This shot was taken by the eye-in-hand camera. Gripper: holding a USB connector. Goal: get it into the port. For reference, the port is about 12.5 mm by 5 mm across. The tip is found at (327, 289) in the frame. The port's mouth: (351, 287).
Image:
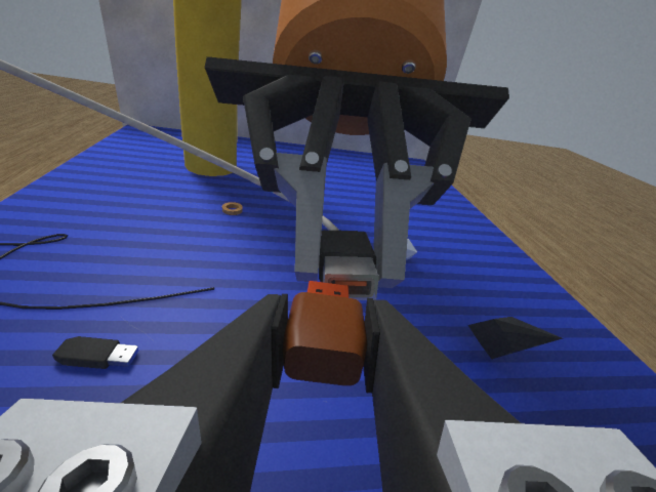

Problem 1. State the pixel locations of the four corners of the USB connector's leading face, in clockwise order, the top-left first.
(309, 280), (348, 285), (346, 298), (307, 293)
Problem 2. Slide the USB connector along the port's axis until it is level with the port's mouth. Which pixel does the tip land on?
(327, 287)
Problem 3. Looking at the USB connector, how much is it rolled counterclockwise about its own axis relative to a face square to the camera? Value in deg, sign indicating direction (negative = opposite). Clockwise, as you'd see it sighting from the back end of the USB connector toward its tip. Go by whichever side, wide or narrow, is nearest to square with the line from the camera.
-5.2
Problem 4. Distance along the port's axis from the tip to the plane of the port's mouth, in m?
0.0014 m
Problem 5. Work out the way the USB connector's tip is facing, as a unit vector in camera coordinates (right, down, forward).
[0.02, -0.36, 0.93]
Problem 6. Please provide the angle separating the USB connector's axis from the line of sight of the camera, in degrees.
28.5°
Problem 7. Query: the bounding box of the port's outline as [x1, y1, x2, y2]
[330, 279, 371, 294]
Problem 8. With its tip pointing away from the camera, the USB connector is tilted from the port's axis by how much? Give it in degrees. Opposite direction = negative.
2.2
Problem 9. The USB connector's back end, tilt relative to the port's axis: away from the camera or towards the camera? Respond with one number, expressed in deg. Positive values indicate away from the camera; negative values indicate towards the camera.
-2.2
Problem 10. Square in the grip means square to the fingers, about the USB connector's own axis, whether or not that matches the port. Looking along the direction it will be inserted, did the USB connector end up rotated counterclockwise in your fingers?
No
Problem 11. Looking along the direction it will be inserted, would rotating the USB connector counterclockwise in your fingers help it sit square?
Yes
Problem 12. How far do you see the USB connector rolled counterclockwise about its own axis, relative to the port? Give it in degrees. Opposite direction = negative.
-5.5
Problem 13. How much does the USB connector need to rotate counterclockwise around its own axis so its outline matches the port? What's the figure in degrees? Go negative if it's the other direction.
5.5
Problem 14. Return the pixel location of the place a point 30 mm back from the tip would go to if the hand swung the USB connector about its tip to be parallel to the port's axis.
(331, 359)
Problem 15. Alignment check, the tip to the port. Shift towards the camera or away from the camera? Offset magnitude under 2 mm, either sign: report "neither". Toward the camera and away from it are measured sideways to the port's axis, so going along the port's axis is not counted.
neither
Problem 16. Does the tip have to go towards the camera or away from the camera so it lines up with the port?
away
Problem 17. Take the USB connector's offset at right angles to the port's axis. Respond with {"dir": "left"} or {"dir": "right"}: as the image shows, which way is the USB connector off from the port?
{"dir": "left"}
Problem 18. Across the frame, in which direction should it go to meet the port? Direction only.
right
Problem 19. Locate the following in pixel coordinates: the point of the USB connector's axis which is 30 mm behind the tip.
(324, 355)
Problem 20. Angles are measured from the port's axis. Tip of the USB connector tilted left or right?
Right
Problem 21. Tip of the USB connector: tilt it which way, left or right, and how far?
2.9° to the left
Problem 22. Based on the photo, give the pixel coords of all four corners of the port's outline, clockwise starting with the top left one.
(331, 279), (371, 280), (370, 294), (330, 294)
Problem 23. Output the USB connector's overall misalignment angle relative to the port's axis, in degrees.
3.7°
